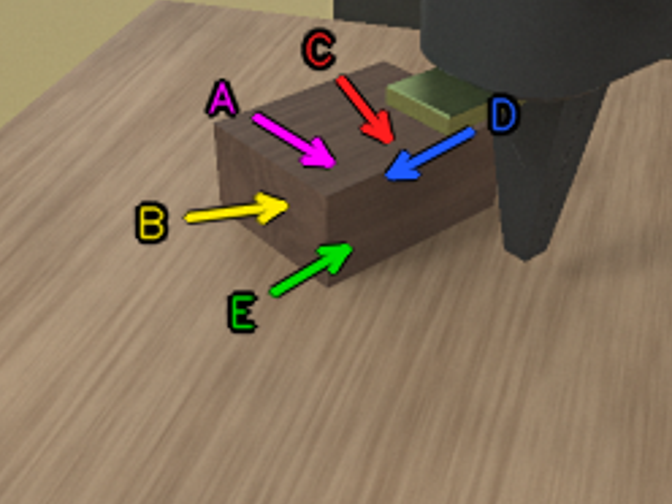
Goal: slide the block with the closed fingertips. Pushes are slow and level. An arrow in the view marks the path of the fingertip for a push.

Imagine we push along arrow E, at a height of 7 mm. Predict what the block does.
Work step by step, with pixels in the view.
The push goes from (274, 292) to (345, 249).
In the view, it goes mostly right.
The center of mass is at (358, 165). Projected to the push's height, it's at (357, 191).
The push's line passes below the center of mass.
Pushing right, below the center of mass, turns it counterclockwise.
Answer: It slides, and turns counterclockwise by about 10° (seen from above).
